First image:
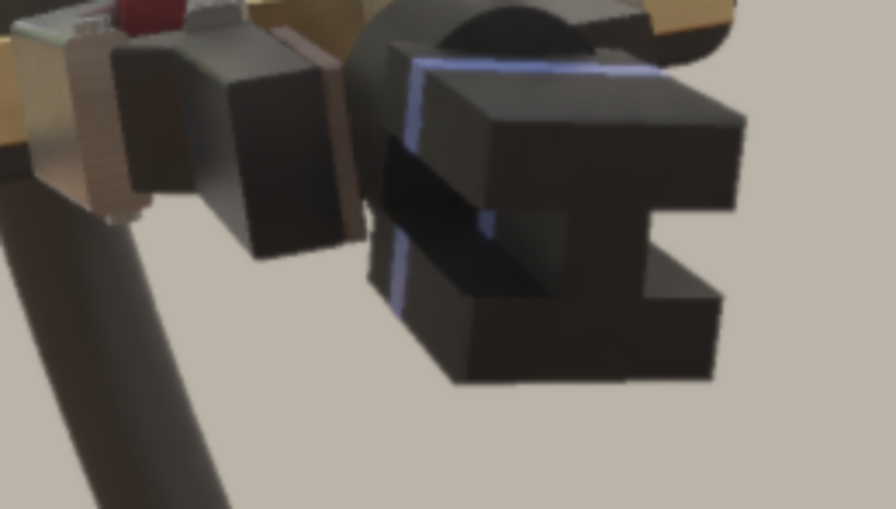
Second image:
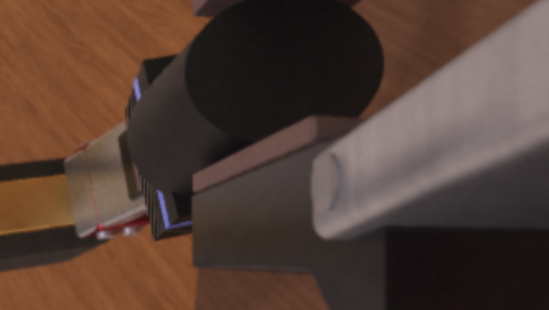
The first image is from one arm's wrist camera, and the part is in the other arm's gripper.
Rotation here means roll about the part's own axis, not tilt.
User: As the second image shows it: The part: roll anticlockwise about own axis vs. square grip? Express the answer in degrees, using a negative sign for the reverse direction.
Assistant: 12
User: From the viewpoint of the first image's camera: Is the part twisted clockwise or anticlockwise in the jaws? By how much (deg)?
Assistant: 12° clockwise
